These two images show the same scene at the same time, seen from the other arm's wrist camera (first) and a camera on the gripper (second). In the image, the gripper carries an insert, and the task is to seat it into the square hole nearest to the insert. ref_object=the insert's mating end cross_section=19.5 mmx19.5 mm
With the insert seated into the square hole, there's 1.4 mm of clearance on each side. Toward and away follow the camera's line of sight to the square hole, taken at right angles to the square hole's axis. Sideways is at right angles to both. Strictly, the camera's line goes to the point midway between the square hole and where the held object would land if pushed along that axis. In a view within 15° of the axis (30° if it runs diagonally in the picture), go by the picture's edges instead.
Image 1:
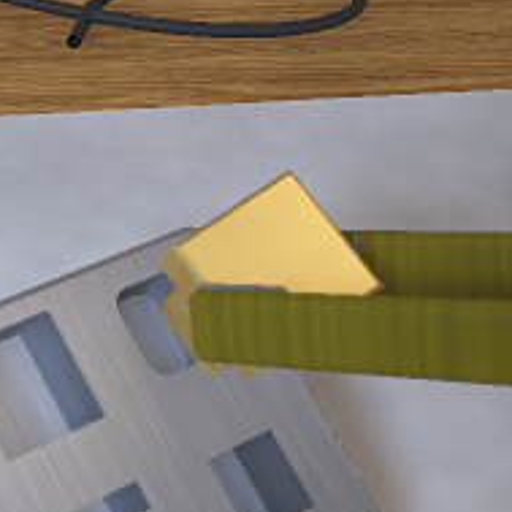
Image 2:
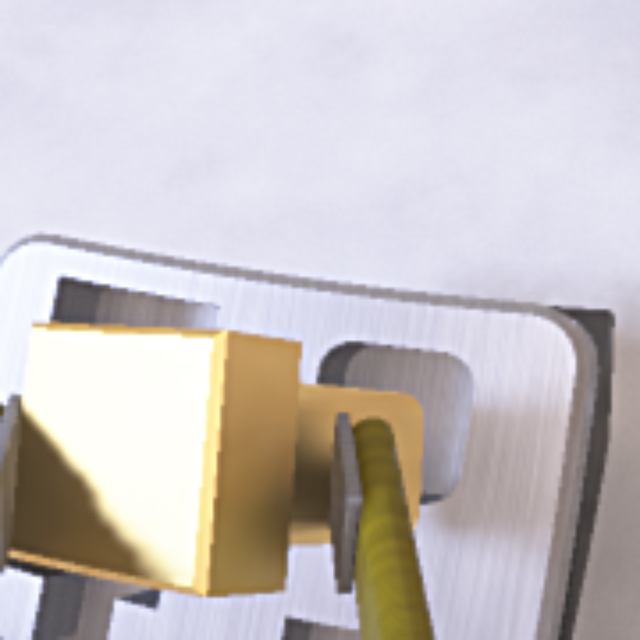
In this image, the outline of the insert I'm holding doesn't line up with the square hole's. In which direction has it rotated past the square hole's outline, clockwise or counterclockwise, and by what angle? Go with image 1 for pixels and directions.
Counterclockwise, 7.3°.
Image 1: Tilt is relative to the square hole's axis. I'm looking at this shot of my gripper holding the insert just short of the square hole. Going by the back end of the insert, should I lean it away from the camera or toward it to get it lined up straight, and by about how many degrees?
Away from the camera, 19.8°
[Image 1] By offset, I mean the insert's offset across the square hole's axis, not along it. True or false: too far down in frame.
True
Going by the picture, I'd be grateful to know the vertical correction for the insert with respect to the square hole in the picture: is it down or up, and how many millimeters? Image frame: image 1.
Up, 5.3 mm
